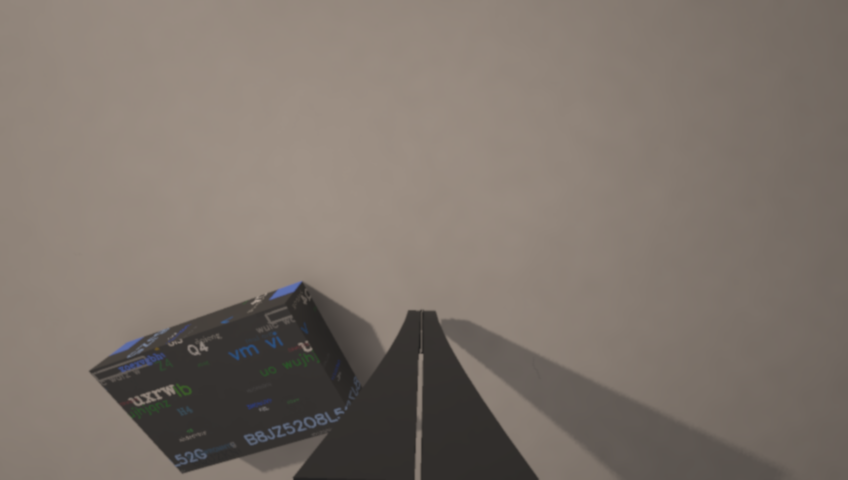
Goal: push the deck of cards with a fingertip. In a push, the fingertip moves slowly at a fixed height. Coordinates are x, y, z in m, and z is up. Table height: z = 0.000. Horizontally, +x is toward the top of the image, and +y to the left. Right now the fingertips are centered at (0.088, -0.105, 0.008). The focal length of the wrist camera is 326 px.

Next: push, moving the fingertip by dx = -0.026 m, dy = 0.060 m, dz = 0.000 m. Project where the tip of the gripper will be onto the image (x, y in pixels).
(280, 368)

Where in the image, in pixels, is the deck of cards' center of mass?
(238, 382)

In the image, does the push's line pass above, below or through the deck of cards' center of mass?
Through it

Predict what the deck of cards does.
It slides along with almost no turn.
